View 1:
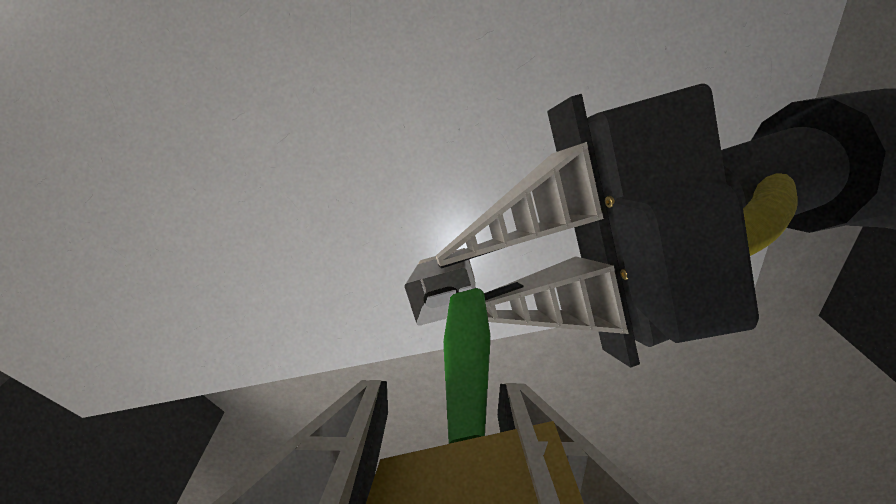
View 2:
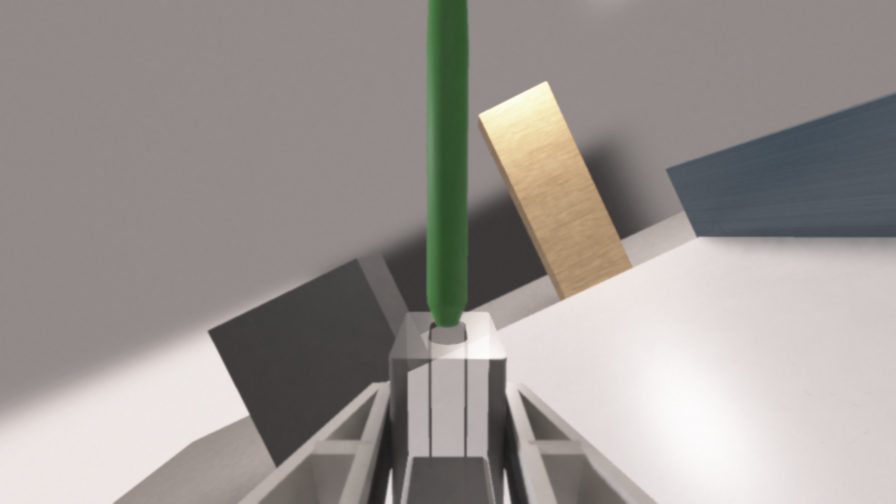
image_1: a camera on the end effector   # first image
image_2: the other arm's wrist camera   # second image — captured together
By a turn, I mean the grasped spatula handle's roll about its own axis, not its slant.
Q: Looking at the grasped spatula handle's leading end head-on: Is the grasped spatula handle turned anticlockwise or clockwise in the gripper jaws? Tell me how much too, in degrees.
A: 18 degrees clockwise

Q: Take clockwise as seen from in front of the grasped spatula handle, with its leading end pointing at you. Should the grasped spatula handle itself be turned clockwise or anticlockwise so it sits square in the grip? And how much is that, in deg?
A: 18 degrees anticlockwise

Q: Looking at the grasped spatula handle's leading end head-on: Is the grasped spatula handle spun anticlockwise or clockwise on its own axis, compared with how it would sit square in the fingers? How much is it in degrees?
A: 18 degrees clockwise
